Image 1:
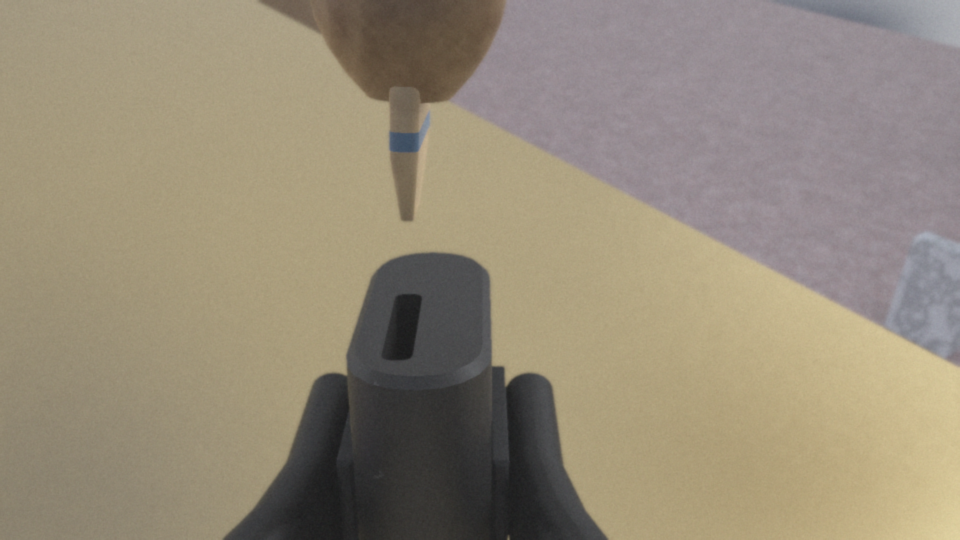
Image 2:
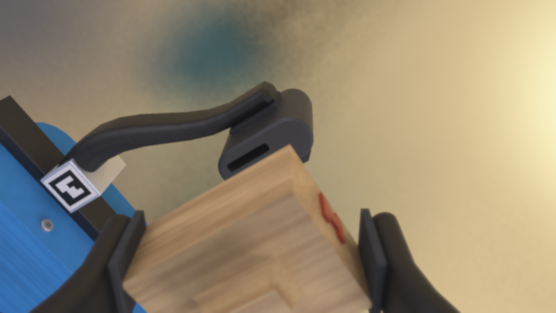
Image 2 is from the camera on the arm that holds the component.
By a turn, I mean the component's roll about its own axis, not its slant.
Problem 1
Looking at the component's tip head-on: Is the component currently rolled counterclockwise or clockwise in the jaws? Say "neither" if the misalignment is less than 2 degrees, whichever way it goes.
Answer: Clockwise
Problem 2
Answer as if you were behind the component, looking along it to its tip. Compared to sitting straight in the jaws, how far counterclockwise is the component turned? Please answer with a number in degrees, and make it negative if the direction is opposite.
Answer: 32
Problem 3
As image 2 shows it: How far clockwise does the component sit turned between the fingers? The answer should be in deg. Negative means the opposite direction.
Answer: -32
